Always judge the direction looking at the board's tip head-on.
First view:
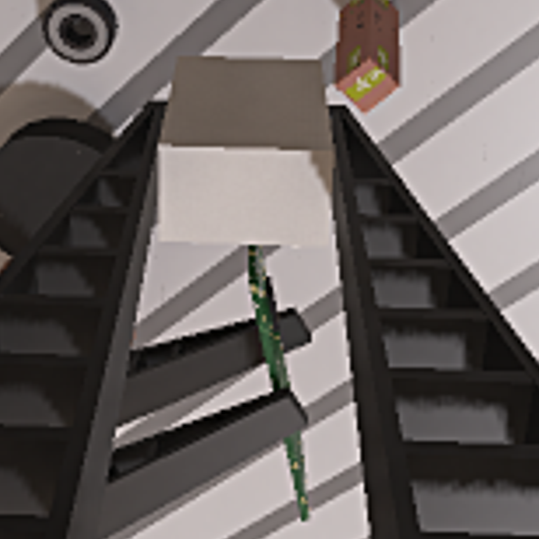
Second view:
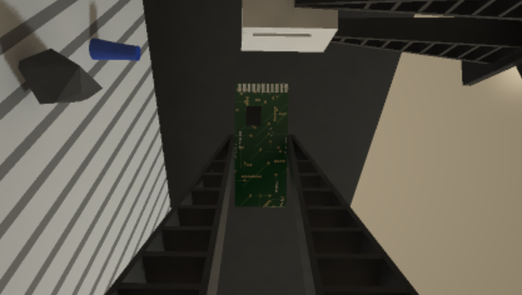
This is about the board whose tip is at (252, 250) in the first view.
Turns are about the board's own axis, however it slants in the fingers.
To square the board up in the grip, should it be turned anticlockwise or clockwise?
clockwise
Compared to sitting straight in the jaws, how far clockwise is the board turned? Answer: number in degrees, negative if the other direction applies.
-6
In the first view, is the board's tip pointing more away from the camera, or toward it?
toward
